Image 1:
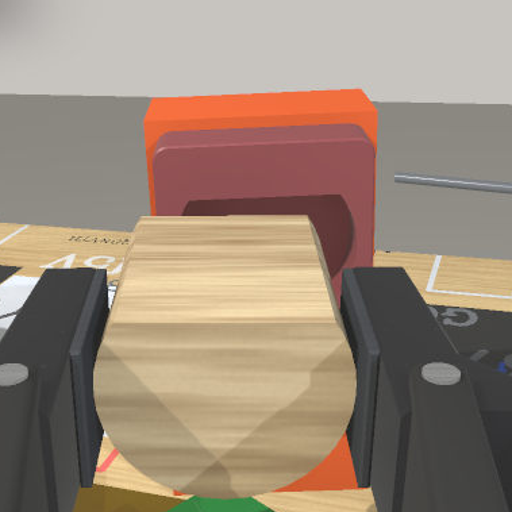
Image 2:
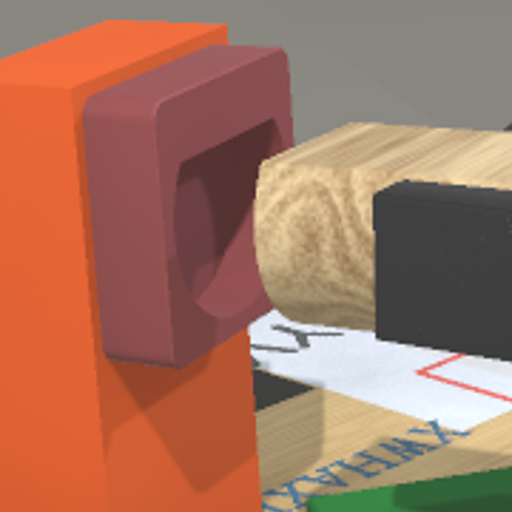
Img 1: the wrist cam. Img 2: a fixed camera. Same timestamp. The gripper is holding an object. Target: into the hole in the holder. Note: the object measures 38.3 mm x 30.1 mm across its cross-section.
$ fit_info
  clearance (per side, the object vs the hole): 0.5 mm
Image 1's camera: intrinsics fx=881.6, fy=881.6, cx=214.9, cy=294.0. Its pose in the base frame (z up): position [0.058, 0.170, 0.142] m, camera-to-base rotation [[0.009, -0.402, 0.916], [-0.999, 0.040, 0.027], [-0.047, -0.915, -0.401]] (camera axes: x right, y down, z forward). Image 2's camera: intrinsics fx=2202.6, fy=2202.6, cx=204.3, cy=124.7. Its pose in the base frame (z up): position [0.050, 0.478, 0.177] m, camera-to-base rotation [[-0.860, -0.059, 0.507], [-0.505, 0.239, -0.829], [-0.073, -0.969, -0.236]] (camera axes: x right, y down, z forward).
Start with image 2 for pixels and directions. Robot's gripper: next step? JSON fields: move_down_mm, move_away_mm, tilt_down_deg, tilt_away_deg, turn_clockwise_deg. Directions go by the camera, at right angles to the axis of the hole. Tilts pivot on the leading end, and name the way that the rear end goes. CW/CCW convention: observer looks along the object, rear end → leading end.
{"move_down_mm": 0.6, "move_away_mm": 9.4, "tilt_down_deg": 0, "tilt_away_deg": 0, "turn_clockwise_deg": -2}
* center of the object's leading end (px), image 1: [224, 269]
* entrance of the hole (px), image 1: [265, 248]
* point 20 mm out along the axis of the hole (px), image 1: [270, 284]
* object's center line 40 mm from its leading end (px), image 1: [224, 367]
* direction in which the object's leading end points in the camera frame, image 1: [0.01, -0.40, 0.92]
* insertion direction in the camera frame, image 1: [0.01, -0.40, 0.92]
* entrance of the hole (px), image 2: [233, 203]
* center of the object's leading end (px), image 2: [311, 206]
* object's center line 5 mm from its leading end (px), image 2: [338, 208]
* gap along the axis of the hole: 0.0200 m
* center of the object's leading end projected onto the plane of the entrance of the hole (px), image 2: [206, 197]
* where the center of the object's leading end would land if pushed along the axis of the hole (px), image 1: [224, 234]
